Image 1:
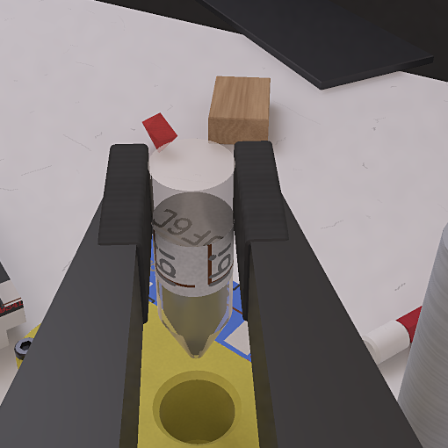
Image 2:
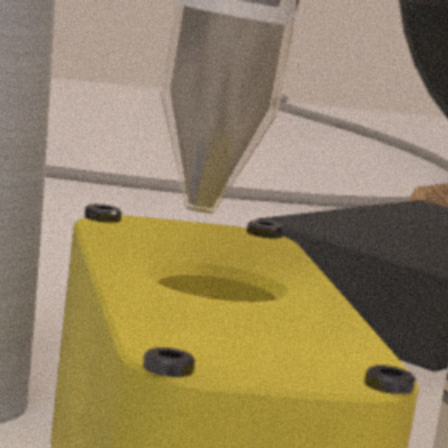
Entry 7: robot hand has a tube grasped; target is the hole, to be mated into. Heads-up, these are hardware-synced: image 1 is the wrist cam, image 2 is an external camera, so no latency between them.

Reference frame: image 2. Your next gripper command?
Swing the tube's upper end 3° left and 3° closer to the camera, pivoting on its tip. Move the tube 4 mm right and 5 mm farther from the camera. Then slide it straight in.

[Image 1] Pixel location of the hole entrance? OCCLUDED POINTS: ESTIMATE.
(197, 406)

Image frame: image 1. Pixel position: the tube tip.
(196, 351)

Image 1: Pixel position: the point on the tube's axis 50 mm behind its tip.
(192, 190)

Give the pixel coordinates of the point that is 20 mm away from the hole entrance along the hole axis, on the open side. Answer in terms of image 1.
(196, 348)

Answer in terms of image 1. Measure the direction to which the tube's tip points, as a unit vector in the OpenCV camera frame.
[0.02, 0.83, 0.56]

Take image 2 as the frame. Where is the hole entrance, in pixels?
(218, 281)

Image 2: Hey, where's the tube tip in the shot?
(199, 210)

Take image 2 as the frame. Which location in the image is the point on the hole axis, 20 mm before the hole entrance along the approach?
(236, 152)

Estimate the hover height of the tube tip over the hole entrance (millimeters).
12 mm

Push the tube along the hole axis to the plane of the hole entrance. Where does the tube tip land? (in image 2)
(189, 286)

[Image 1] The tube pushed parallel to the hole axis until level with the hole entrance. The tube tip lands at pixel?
(196, 383)
